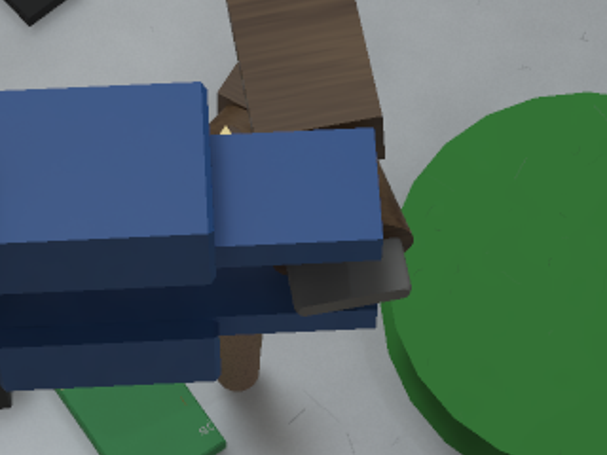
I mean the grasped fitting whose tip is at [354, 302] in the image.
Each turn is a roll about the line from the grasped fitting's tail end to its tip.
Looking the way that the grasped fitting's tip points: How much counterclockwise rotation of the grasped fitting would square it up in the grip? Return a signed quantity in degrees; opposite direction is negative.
+4
